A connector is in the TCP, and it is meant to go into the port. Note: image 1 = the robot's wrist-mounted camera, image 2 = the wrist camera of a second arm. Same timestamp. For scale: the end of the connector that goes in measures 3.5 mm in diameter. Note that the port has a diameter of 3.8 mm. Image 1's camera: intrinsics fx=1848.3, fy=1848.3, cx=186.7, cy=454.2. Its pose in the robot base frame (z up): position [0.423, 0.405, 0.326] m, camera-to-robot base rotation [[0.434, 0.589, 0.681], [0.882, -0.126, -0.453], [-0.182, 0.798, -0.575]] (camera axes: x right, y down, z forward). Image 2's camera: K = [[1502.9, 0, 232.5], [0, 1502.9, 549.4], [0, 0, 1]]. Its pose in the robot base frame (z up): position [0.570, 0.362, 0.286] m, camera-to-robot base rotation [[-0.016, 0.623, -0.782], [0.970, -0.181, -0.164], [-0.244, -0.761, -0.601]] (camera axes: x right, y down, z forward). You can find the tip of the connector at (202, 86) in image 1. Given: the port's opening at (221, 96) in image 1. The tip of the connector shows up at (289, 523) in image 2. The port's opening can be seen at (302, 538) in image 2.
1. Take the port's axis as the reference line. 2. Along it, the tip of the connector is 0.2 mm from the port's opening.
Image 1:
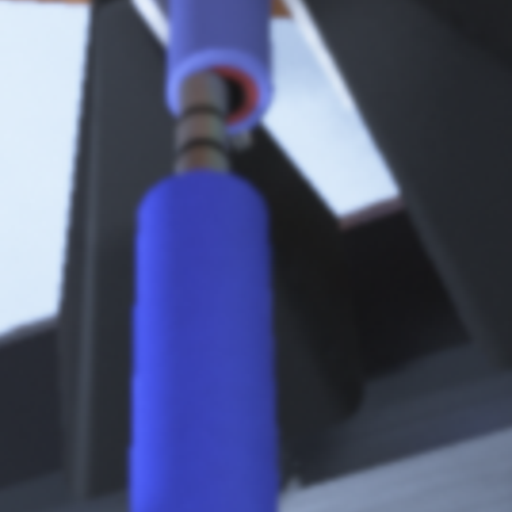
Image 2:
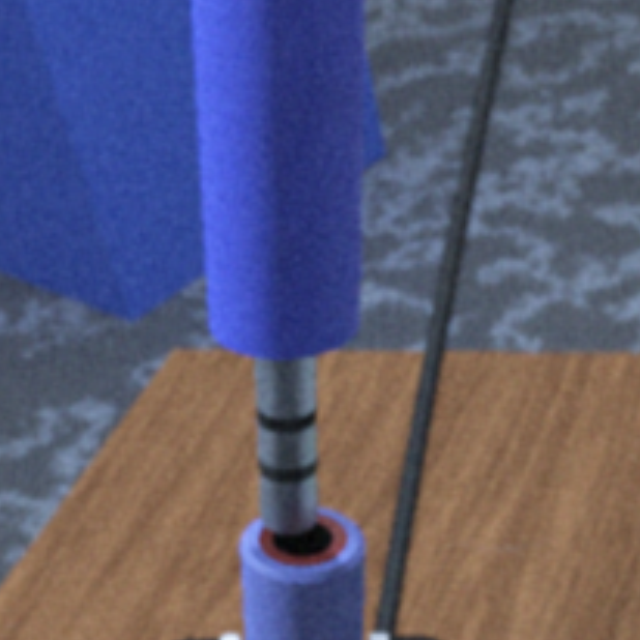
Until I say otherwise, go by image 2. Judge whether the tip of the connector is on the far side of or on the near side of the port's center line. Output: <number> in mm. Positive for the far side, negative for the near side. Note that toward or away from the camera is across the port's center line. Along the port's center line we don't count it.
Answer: 1.4
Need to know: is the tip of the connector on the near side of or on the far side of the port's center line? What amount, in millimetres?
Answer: Far side, 1.4 mm
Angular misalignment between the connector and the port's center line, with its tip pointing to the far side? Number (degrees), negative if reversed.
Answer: 0
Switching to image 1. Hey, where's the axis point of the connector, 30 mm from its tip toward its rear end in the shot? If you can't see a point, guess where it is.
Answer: (204, 400)
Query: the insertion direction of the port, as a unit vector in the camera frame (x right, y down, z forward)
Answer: [0.00, -0.75, 0.66]
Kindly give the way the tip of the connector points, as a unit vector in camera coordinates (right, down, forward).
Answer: [0.00, -0.75, 0.66]
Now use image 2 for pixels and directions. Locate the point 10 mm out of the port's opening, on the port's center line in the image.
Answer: (300, 398)
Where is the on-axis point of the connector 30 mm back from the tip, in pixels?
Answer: (279, 32)
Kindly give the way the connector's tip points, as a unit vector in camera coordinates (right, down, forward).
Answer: [0.04, 0.79, 0.61]
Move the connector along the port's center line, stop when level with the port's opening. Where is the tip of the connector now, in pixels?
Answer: (289, 525)
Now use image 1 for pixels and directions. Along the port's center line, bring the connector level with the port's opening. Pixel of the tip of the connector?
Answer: (202, 85)
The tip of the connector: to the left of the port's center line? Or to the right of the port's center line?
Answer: Left
